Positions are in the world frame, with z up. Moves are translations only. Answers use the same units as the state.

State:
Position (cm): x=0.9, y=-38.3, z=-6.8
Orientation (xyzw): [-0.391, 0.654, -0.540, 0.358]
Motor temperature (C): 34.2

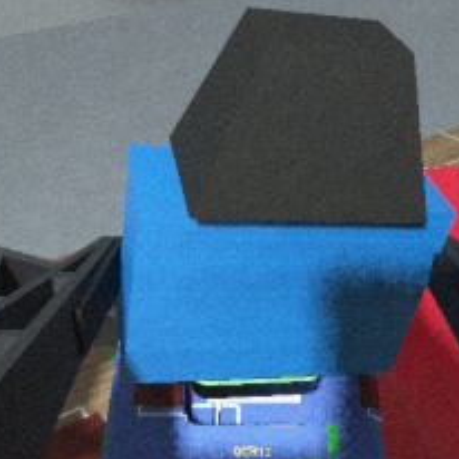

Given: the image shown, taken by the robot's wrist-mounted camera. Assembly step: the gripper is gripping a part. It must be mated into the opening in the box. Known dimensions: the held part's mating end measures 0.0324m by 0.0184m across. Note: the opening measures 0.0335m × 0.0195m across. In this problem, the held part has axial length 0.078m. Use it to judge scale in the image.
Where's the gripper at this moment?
x=0.9, y=-38.3, z=-6.8
